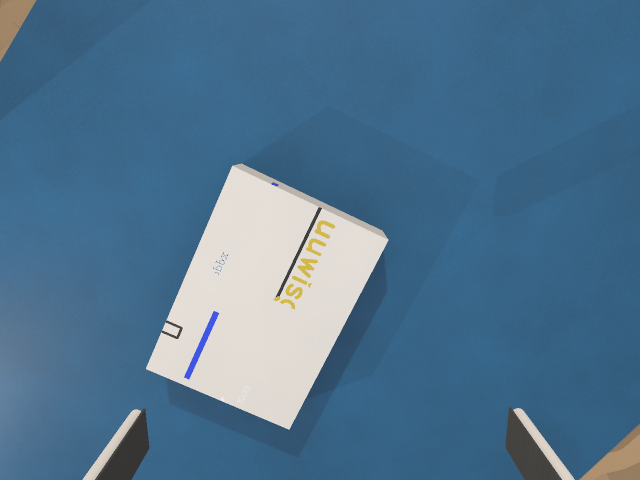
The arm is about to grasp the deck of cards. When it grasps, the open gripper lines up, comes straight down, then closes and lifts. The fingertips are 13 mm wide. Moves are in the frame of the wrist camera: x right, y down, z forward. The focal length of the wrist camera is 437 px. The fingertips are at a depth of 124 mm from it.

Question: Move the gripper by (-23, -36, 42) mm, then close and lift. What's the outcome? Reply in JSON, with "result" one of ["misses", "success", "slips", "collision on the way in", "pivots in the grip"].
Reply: {"result": "success"}

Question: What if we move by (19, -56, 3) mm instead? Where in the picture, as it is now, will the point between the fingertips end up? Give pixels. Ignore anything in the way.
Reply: (391, 230)

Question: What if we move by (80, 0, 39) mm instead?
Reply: (538, 382)
